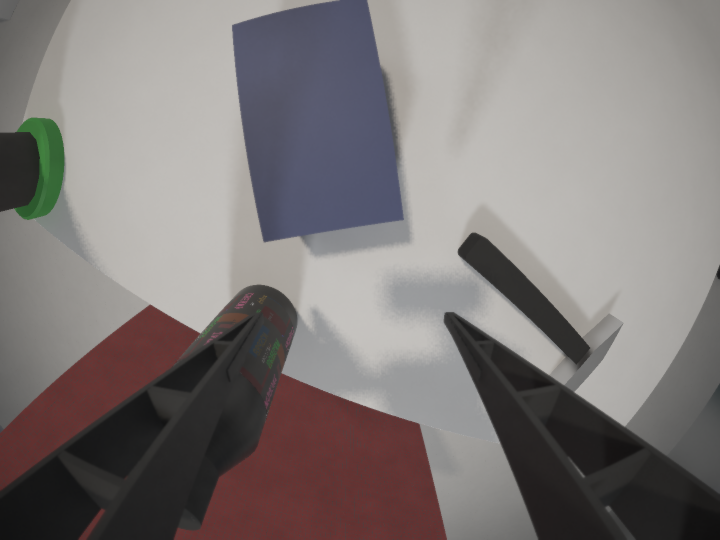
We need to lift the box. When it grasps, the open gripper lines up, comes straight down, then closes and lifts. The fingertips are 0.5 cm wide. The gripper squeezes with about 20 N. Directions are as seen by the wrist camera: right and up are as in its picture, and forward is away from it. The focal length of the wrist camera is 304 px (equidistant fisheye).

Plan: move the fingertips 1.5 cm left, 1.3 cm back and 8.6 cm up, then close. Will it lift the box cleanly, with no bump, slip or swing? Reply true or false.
true

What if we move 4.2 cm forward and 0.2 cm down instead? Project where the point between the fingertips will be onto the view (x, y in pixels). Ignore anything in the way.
(355, 309)
